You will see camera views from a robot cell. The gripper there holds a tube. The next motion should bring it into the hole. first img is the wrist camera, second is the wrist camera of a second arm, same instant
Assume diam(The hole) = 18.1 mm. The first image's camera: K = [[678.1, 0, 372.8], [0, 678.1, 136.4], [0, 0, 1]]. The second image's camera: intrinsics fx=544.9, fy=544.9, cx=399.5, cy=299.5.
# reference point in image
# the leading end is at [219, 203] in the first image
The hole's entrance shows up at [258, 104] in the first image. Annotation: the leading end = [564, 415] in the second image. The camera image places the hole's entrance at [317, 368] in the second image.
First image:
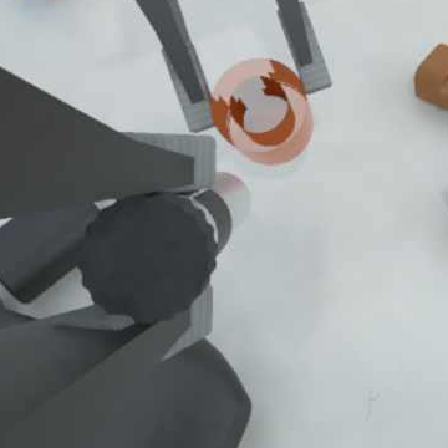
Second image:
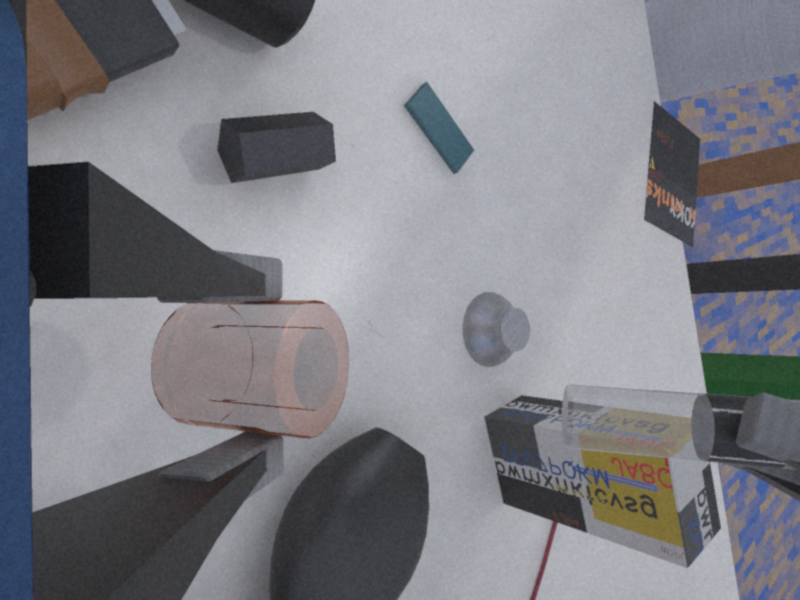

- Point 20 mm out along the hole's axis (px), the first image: [248, 88]
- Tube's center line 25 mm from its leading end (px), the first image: [197, 220]
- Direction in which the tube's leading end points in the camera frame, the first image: [-0.05, -0.03, 1.00]
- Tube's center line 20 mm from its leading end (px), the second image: [655, 422]
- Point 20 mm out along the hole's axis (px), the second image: [401, 373]
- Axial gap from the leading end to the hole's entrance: 48.4 mm
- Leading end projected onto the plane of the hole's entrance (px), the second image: [380, 400]
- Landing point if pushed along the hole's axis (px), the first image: [251, 215]
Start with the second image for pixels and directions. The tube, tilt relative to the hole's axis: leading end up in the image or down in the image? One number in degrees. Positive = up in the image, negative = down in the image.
0
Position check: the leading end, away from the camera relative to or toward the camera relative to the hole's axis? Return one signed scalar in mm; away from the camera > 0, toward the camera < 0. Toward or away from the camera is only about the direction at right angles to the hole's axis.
33.8
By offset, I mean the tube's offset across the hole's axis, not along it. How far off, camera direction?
33.8 mm too far from the camera.
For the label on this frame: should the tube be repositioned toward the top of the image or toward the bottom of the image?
Top
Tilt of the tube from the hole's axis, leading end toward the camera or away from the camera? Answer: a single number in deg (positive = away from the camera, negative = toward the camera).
-12
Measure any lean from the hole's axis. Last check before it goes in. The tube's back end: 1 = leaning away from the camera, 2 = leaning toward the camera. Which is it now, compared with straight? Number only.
1
